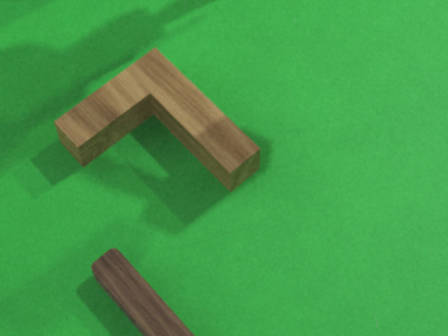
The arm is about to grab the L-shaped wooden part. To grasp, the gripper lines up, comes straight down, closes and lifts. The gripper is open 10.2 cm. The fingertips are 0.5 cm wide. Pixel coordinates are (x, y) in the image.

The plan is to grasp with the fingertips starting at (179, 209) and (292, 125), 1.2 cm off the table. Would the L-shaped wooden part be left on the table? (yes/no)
no
